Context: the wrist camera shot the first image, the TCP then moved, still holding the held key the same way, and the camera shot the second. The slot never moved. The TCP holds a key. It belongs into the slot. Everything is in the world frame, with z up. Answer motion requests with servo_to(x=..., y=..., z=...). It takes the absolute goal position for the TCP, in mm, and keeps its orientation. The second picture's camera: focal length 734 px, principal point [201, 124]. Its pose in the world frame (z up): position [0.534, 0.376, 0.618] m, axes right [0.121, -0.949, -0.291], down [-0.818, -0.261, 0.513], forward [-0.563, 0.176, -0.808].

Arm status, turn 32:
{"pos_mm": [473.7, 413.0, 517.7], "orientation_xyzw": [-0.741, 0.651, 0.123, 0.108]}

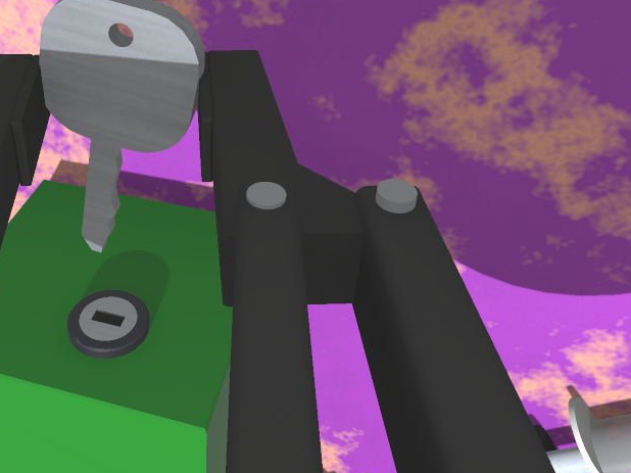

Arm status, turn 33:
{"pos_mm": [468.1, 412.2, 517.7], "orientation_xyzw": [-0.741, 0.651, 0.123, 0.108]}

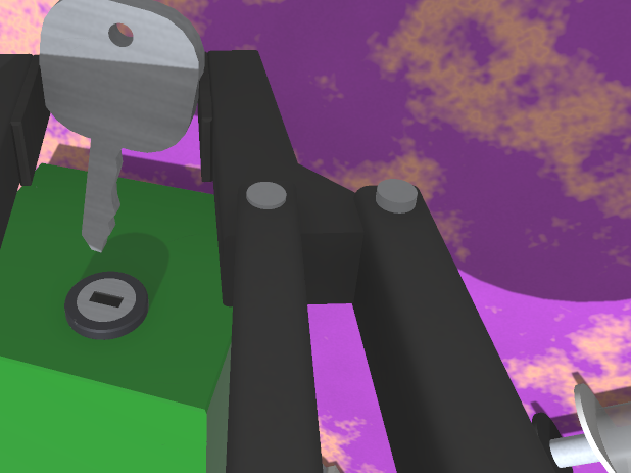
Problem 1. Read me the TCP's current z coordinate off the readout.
517.7 mm
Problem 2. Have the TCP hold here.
servo_to(x=468.1, y=412.2, z=517.7)
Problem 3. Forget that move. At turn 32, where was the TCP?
[473.7, 413.0, 517.7]
